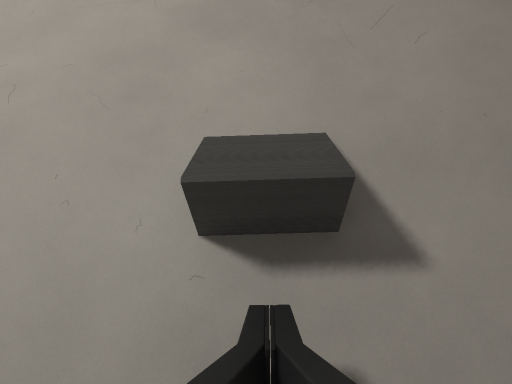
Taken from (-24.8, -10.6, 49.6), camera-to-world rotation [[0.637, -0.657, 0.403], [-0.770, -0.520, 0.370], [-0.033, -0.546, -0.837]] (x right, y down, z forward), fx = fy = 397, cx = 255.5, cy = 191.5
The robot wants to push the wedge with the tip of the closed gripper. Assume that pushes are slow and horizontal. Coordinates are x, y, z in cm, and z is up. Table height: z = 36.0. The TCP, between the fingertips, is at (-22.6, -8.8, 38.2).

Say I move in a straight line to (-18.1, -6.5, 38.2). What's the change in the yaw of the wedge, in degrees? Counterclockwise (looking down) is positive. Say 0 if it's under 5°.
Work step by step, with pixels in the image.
The push goes from (269, 330) to (299, 183).
In the image, it goes mostly up.
The center of mass is at (266, 178). Projected to the push's height, it's at (266, 164).
The push's line passes right of the center of mass.
Pushing up, right of the center of mass, turns it counterclockwise.
Answer: 14
